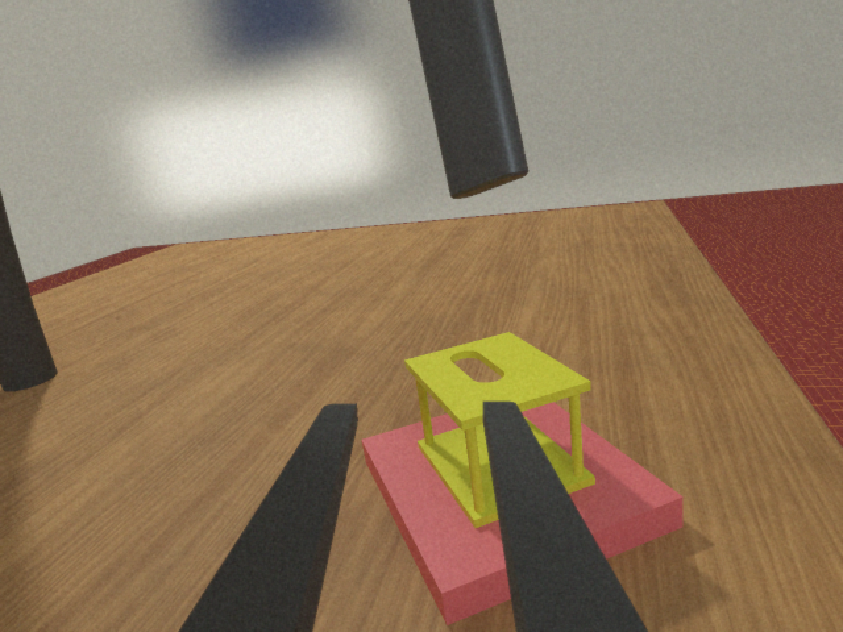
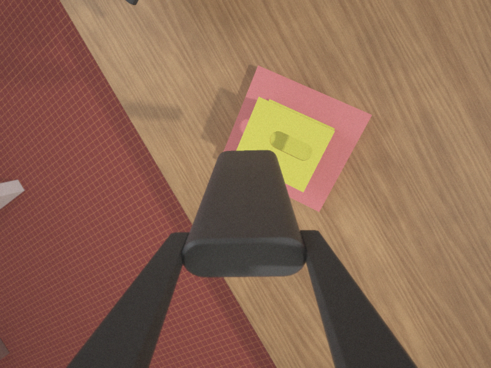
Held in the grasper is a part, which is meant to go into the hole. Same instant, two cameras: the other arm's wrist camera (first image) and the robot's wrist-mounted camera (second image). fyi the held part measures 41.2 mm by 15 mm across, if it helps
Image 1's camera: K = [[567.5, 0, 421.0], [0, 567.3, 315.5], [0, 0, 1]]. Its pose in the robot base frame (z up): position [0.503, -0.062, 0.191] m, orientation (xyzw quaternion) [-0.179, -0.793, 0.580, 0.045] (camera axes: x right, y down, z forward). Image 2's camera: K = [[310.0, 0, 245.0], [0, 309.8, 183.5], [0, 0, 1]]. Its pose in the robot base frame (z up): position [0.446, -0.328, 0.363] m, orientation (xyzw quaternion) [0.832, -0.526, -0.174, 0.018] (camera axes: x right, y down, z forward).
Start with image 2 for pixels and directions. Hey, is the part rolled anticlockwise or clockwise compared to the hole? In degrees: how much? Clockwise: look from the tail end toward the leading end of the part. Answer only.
24° anticlockwise
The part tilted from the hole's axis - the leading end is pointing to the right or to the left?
left
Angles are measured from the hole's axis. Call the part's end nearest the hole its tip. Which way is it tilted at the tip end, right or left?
left
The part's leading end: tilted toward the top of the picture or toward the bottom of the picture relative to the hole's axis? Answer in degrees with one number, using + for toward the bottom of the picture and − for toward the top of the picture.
-7
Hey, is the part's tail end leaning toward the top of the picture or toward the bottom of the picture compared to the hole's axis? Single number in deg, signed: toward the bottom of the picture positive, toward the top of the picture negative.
7
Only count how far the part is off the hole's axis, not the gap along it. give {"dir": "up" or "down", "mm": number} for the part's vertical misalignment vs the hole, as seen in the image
{"dir": "down", "mm": 1.9}
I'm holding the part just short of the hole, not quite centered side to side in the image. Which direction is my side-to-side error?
Leftward.
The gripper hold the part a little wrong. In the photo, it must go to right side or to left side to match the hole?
Right side
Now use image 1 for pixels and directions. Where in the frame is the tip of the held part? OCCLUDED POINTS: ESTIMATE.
(488, 187)
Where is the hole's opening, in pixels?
(476, 365)
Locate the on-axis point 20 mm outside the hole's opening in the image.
(471, 328)
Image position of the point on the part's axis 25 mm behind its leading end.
(476, 130)
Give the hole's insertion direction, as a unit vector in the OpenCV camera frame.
[0.14, 0.94, 0.32]
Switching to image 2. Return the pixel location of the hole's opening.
(290, 145)
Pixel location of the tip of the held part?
(247, 160)
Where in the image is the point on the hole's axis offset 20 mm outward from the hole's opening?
(287, 148)
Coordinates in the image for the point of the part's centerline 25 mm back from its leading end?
(246, 171)
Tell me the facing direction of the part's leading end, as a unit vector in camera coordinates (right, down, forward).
[0.02, -0.34, 0.94]
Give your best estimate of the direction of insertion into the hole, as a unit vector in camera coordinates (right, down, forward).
[0.27, -0.21, 0.94]
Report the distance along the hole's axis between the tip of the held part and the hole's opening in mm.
88.6 mm
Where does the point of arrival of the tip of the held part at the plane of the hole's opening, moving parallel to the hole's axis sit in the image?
(271, 147)
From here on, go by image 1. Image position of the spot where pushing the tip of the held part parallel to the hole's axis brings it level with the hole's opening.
(506, 371)
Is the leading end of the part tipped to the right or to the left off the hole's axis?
right
